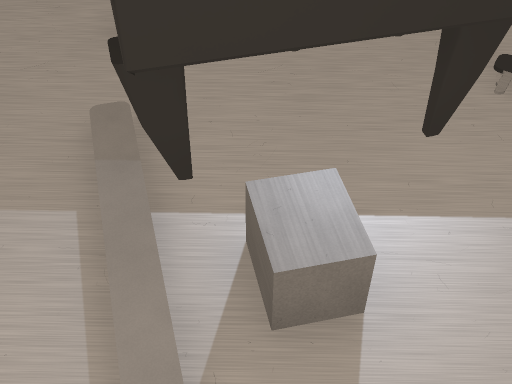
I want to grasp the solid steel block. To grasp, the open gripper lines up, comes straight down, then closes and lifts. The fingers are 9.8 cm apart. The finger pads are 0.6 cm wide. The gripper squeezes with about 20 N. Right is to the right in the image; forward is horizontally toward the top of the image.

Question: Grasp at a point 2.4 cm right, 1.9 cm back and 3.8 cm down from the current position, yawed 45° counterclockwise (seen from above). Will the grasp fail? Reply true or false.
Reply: true
